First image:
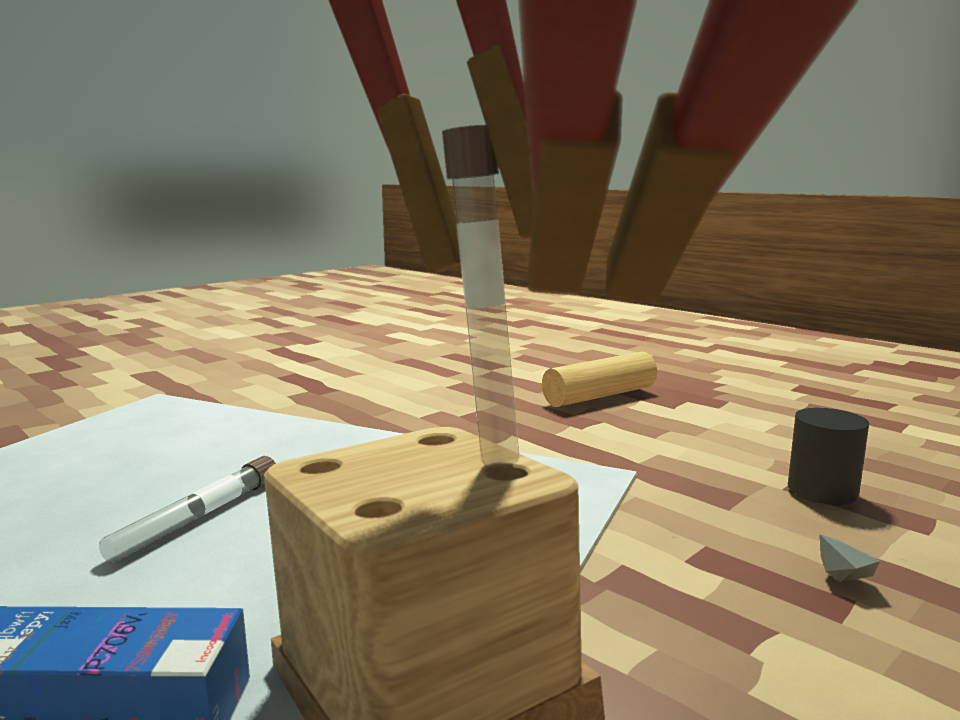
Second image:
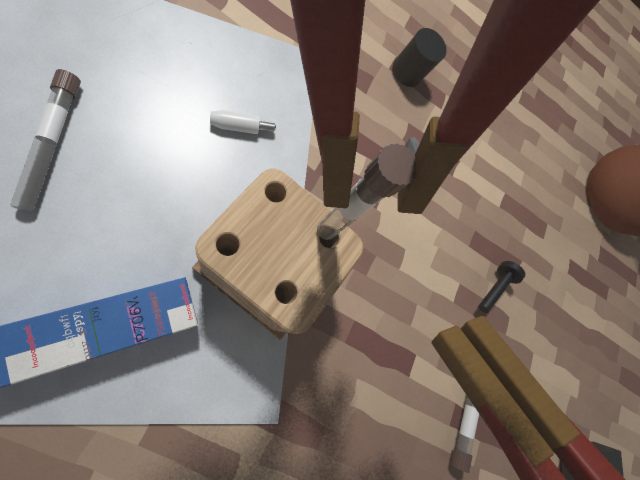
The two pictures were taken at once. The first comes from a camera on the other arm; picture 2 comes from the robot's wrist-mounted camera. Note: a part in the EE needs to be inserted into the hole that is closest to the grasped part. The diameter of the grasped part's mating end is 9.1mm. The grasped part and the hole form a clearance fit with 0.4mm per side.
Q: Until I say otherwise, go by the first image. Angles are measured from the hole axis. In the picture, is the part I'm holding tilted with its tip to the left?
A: No
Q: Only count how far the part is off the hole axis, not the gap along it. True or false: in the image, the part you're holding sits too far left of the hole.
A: True
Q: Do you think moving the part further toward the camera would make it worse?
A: No
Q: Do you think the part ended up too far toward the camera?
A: No
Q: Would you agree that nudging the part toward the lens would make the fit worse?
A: No
